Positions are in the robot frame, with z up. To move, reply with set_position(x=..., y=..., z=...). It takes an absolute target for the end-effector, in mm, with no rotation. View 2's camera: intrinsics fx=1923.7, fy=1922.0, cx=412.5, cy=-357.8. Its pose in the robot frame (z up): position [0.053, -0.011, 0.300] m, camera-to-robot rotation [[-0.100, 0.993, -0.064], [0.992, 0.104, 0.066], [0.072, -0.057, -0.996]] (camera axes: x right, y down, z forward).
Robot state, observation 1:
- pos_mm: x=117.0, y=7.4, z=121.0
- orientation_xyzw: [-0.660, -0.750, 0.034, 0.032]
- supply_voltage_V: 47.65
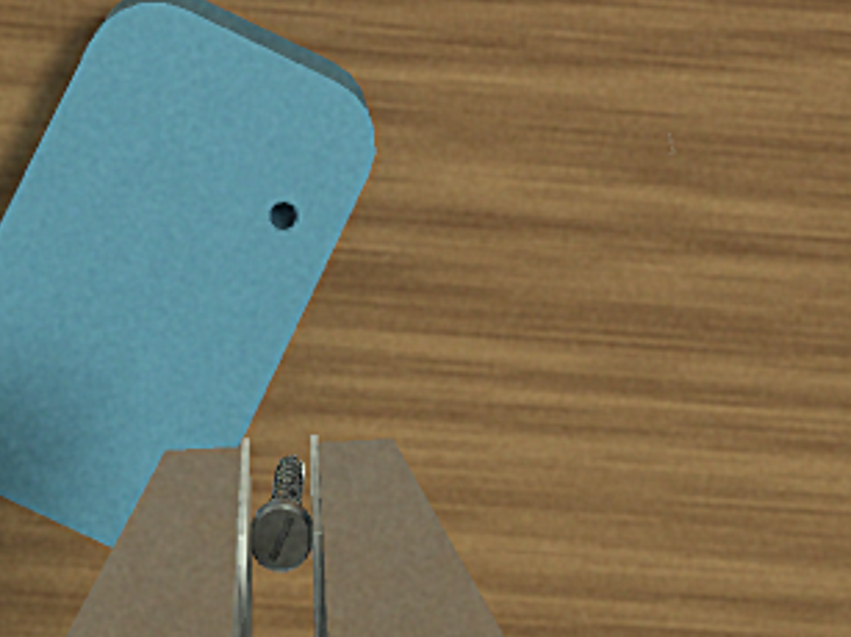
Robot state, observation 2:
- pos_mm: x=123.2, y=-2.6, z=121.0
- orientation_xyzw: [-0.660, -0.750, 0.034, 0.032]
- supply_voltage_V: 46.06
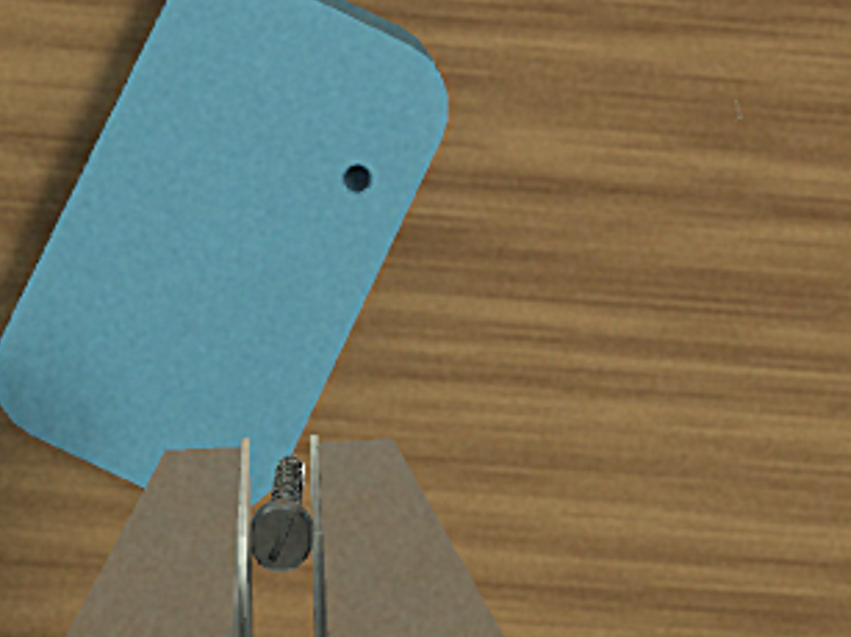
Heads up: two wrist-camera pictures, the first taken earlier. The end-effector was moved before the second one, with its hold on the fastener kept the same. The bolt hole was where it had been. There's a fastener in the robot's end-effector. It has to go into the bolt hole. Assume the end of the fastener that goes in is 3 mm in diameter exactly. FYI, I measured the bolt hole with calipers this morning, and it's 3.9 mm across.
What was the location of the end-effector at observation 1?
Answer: x=117.0, y=7.4, z=121.0

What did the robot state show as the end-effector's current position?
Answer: x=123.2, y=-2.6, z=121.0

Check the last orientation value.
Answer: [-0.660, -0.750, 0.034, 0.032]

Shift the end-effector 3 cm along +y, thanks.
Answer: set_position(x=123.2, y=27.4, z=121.0)
